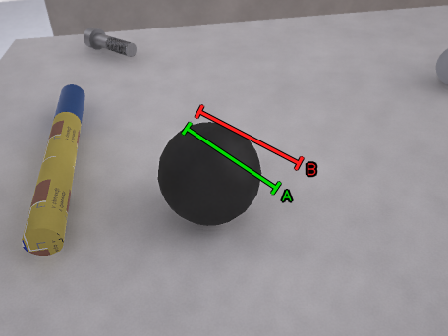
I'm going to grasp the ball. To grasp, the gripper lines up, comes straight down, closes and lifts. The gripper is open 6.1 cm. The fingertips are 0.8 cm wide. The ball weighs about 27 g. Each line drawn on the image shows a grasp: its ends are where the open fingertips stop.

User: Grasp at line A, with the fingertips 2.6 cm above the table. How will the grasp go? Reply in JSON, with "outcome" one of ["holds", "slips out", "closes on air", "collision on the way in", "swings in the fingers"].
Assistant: {"outcome": "holds"}
